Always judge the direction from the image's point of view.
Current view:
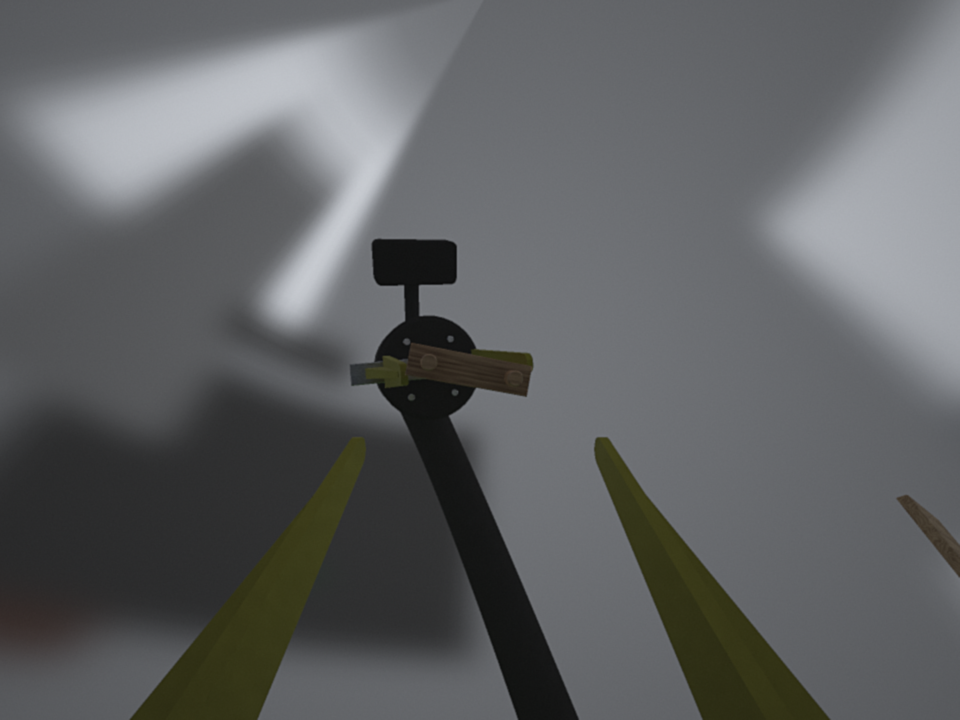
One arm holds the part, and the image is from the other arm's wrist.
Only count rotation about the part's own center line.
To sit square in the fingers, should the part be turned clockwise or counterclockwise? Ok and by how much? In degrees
counterclockwise, 16°
